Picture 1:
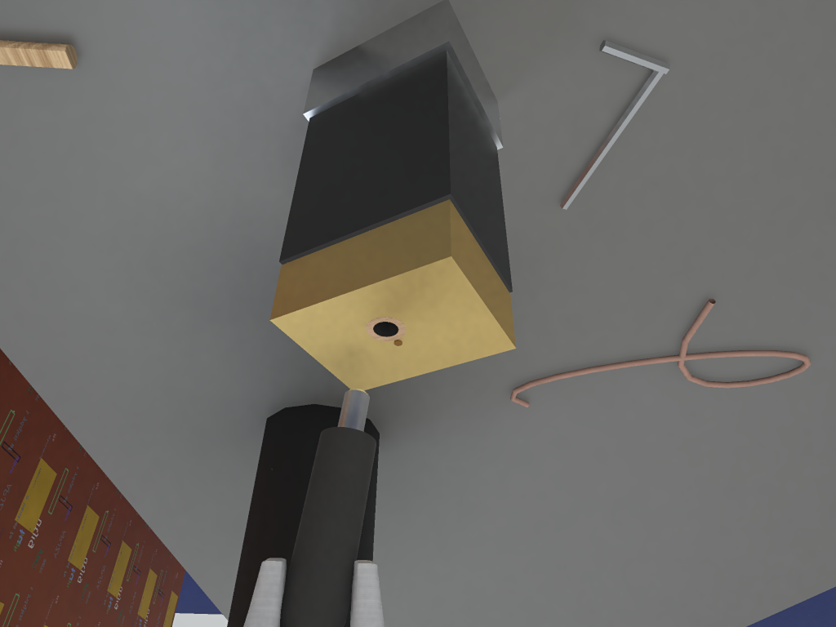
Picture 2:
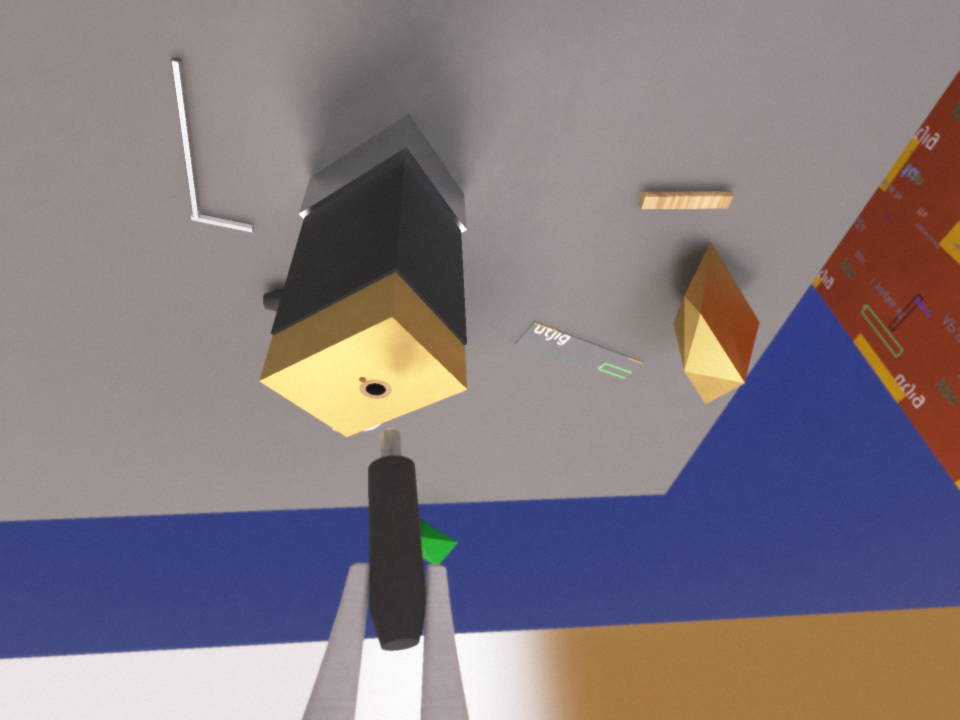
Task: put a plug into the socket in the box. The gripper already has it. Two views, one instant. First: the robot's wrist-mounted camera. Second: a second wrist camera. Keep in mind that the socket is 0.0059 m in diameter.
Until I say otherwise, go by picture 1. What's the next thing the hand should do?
Tilt the plug's back end 6° right and 3° to the near side, pivoting on its tip. Shift the plug 5 mm right and 2 mm to the near side. Then slide it straight in.
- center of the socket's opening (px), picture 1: [385, 329]
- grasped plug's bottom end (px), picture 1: [358, 392]
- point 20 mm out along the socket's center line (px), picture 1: [381, 404]
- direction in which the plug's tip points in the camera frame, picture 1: [0.12, -0.81, 0.58]
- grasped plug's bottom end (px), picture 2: [390, 432]
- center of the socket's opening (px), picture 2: [375, 389]
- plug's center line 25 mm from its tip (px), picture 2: [394, 520]
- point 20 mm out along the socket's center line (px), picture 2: [369, 449]
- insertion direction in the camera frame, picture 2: [-0.05, -0.76, 0.64]
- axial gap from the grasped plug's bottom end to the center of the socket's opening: 16 mm
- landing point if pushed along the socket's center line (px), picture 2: [393, 384]
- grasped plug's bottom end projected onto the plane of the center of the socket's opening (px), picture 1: [363, 333]
